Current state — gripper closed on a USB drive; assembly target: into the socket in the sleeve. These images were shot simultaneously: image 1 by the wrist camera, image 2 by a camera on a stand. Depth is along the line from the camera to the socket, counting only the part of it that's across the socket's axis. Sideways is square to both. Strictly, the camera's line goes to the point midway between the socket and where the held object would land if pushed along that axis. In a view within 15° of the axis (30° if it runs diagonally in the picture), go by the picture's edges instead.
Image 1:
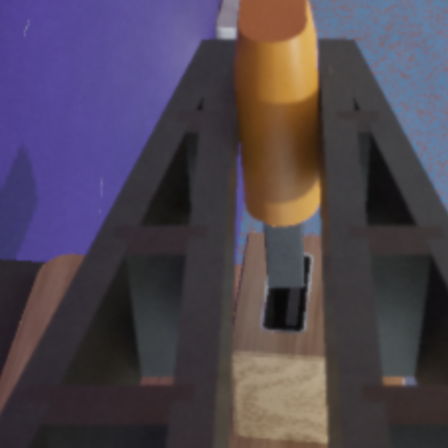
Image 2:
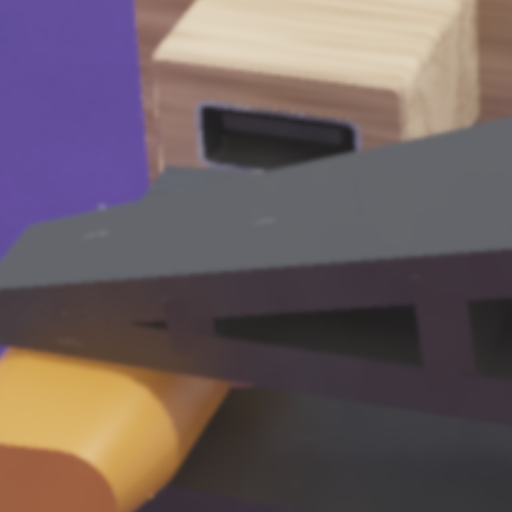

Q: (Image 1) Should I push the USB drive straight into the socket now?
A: Not yet. Turn the USB drive 6° clockwise, as seen from its rear end. Then guide it straight in.
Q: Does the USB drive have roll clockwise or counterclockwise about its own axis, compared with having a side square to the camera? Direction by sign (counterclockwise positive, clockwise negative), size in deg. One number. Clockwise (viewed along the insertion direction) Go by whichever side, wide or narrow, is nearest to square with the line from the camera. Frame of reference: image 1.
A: -2
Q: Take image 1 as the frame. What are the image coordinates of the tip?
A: (285, 252)
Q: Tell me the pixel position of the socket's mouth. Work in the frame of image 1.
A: (287, 291)
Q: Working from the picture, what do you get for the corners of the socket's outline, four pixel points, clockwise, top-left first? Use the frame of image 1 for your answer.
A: (272, 253), (311, 255), (303, 331), (262, 328)
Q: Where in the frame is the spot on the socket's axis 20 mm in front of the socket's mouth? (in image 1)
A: (285, 181)
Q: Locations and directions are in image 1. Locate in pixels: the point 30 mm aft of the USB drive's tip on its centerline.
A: (275, 63)
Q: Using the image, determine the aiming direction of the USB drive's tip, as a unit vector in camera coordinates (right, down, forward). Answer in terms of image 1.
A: [0.04, 0.79, 0.62]
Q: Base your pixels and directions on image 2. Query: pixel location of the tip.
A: (242, 193)
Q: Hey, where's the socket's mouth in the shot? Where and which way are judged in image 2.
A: (278, 143)
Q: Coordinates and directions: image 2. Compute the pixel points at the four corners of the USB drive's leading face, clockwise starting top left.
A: (165, 163), (312, 172), (321, 224), (175, 214)
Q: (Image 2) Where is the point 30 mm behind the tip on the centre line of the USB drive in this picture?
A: (78, 425)
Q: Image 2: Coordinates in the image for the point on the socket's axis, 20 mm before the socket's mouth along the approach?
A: (181, 280)
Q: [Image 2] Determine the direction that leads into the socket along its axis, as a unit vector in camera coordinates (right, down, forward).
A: [0.39, -0.47, 0.79]
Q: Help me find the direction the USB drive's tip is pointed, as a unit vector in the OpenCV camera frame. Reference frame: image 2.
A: [0.40, -0.49, 0.78]
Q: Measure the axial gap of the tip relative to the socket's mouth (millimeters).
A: 7 mm
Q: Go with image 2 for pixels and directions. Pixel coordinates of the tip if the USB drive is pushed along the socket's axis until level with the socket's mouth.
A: (277, 145)
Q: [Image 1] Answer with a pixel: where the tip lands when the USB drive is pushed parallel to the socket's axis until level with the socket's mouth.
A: (286, 290)
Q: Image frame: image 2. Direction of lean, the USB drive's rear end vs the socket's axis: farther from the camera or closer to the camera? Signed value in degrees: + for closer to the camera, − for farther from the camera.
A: -2
